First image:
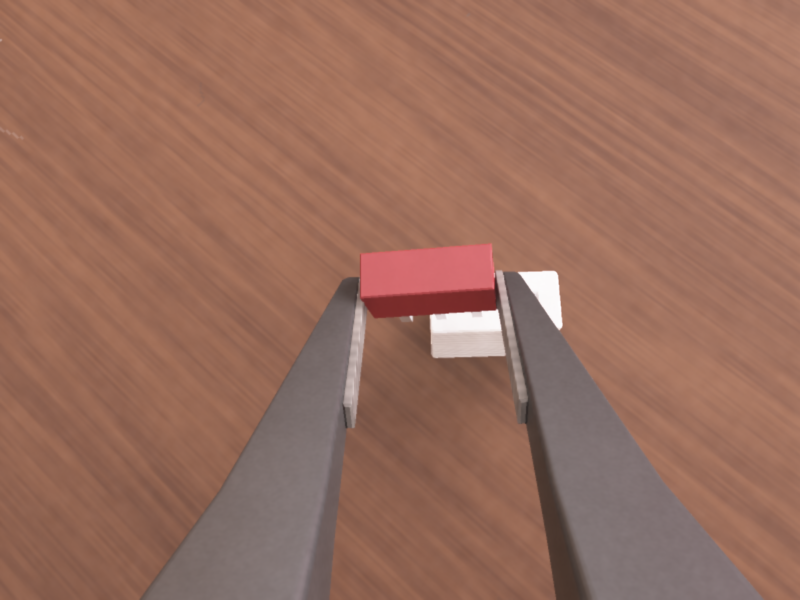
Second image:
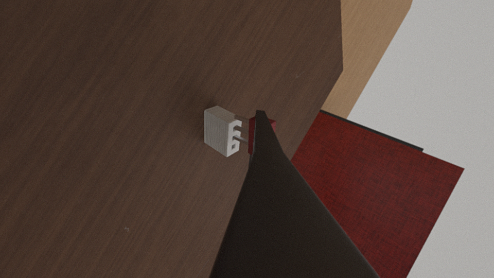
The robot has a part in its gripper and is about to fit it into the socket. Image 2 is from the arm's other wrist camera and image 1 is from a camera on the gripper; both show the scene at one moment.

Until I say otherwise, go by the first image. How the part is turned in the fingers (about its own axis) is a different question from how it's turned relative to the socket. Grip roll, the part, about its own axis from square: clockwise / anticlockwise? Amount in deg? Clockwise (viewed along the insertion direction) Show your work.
Across its tip, its midline runs from [401, 317] to [482, 312]
Square in the fingers, that would run from [401, 317] to [482, 312]
So it's rolled about 0°
Final answer: 0°
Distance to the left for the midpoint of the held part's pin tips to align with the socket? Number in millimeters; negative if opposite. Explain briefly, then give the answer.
Tip at [441, 314], socket at [494, 301]
Gap along the axis ≈ 3.3 mm
Pushed straight in, it lands at [441, 318]
Its miss has a component of 49.8 px to the left
Scale that way ≈ 4.34 px/mm
Offset = 49.8 / 4.34 = 11.5 mm
Final answer: -11.5
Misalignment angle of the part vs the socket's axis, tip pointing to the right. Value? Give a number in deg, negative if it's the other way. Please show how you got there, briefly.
Tip at [441, 314]
20 mm back along its center line: [431, 287]
If it were straight, that would be at [442, 286]
The difference has a component of 10.7 px to the left
At about 5.01 px/mm, that's 10.7 / 5.01 = 2.1 mm
Its back end leans asin(2.1 / 20) = 6° that way, so its tip points to the right
Final answer: 6
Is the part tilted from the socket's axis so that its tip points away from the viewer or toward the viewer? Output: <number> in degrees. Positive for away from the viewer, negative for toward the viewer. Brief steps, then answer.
Tip at [441, 314]
20 mm back along its center line: [431, 287]
If it were straight, that would be at [442, 286]
The difference has a component of 2.0 px toward the viewer
At about 4.76 px/mm, that's 2.0 / 4.76 = 0.4 mm
Its back end leans asin(0.4 / 20) = 1° that way, so its tip points away from the viewer
Final answer: 1
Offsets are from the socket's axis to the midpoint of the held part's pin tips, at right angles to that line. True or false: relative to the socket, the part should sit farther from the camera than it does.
True
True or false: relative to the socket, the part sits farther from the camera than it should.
False
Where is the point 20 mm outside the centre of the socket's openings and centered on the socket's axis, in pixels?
[501, 272]
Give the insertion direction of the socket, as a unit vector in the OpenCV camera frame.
[0.05, 0.30, 0.95]
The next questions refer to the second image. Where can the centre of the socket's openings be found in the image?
[234, 138]
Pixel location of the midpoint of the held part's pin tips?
[235, 127]
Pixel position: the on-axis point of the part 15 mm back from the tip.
[252, 134]
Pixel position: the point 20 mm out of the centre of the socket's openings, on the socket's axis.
[255, 150]
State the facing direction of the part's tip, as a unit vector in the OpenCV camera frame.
[-0.76, -0.33, 0.56]
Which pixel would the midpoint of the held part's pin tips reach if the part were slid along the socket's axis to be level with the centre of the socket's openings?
[232, 125]
